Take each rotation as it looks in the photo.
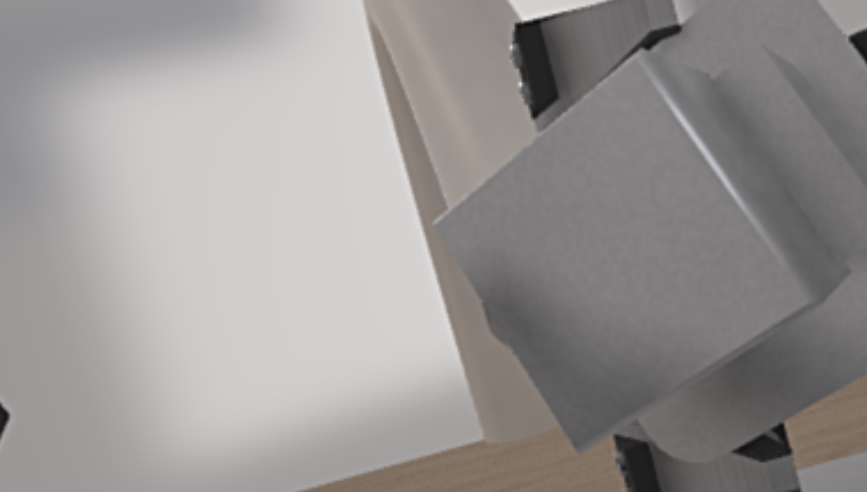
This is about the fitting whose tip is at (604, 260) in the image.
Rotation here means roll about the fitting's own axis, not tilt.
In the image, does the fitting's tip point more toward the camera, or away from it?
Toward
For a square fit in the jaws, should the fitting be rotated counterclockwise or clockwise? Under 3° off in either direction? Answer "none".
Clockwise
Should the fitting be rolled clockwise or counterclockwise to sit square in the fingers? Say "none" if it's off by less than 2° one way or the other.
Clockwise
